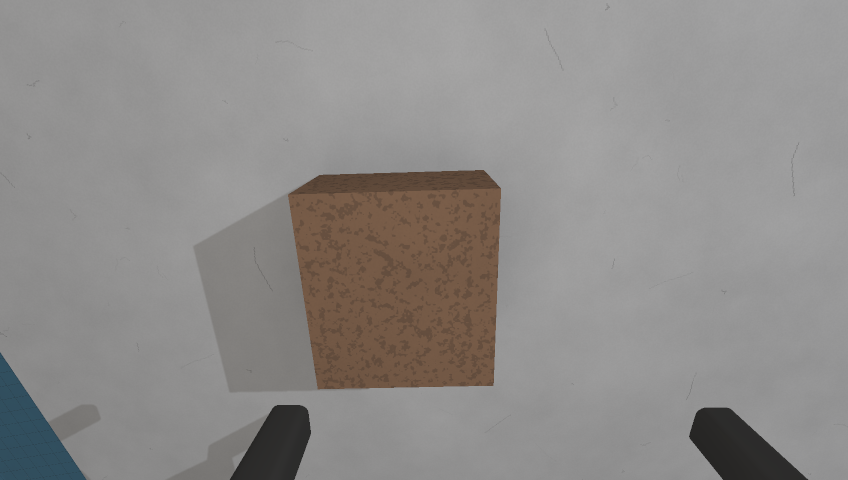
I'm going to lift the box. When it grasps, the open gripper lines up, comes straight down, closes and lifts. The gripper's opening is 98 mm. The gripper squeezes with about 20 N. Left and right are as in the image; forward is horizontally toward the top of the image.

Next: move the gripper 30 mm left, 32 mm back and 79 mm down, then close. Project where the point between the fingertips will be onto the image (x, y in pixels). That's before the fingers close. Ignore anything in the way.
[402, 344]

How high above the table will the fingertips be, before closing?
20 mm

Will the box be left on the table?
No

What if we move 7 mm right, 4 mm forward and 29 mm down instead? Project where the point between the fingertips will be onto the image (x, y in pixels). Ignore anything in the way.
[504, 344]

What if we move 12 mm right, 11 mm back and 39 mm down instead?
[512, 363]

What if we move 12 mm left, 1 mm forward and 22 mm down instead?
[449, 364]

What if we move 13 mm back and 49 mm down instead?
[475, 350]

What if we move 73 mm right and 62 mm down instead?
[649, 305]

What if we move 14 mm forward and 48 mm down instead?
[478, 288]
